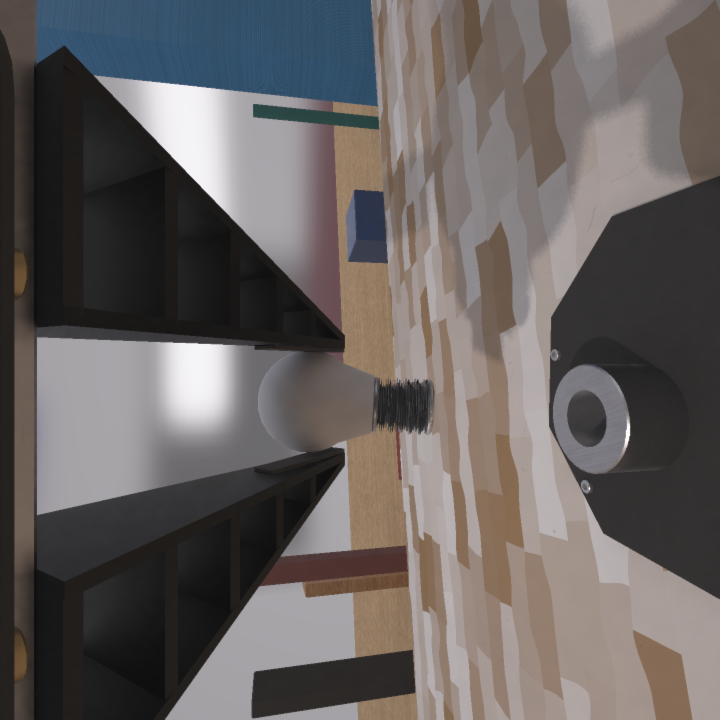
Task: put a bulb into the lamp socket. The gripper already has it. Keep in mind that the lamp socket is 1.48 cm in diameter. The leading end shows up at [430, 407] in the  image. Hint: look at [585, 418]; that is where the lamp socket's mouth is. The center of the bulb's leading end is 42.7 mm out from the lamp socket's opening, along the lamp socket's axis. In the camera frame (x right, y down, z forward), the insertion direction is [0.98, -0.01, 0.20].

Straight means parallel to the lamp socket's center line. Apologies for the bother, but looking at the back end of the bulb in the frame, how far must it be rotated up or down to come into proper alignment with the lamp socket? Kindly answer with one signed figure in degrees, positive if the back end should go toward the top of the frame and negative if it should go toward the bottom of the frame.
-4.8°

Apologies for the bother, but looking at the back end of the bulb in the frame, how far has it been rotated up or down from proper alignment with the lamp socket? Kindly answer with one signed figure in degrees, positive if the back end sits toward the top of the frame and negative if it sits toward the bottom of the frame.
+4.8°
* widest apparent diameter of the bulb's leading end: 55 px
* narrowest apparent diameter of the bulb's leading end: 8 px
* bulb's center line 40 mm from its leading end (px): [266, 398]
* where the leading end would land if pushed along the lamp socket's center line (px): [586, 403]
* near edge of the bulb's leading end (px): [434, 406]

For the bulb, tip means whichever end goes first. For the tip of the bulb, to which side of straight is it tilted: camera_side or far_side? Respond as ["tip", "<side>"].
["tip", "camera_side"]

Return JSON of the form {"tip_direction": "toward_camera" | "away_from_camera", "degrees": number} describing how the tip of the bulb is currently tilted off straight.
{"tip_direction": "toward_camera", "degrees": 12.4}
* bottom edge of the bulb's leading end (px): [429, 435]

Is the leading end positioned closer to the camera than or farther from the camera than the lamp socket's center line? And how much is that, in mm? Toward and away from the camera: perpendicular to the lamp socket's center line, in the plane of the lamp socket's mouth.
closer, 0.6 mm

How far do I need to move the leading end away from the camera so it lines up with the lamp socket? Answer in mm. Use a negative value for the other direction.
0.6
